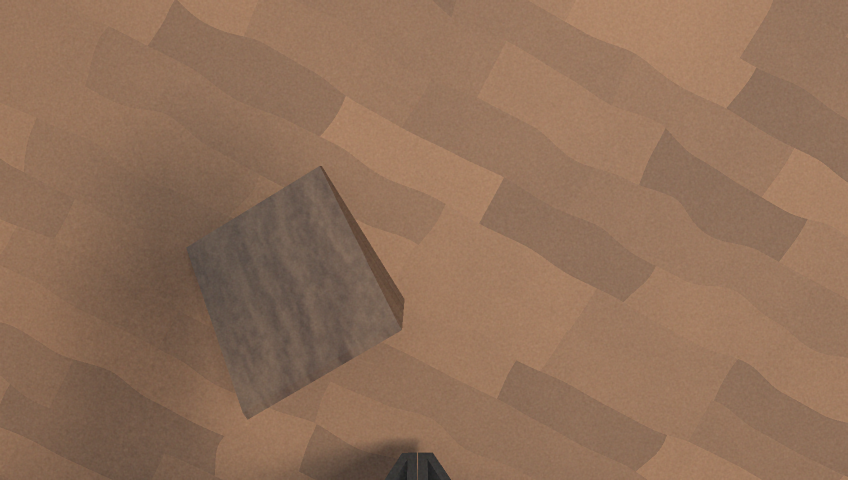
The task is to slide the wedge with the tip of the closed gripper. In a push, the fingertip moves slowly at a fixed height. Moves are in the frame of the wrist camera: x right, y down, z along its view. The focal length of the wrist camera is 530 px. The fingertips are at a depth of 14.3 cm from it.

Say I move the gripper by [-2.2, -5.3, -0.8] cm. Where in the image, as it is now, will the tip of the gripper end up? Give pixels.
[331, 279]

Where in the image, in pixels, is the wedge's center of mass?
[302, 298]

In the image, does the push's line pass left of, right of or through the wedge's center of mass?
Right of it

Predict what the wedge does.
It slides, and turns counterclockwise by about 20° (seen from above).
